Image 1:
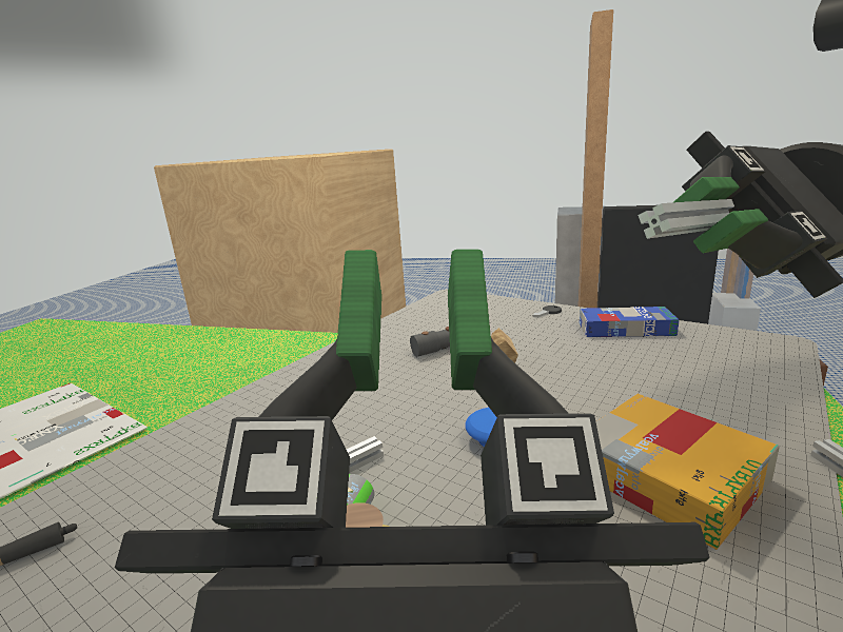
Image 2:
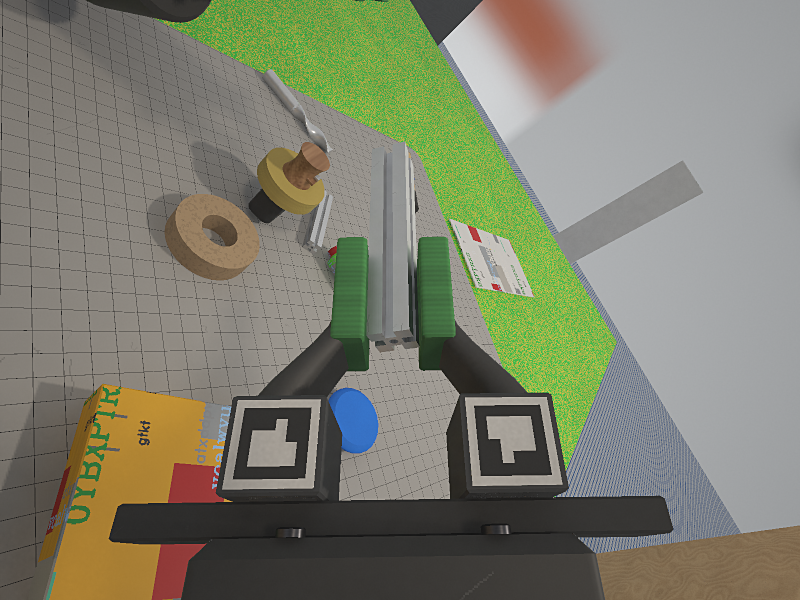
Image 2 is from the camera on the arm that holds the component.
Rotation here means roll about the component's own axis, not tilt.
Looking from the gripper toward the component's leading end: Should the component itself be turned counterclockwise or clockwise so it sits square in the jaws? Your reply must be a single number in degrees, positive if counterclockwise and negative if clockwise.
-16
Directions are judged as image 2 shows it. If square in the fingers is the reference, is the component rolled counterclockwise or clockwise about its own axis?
counterclockwise
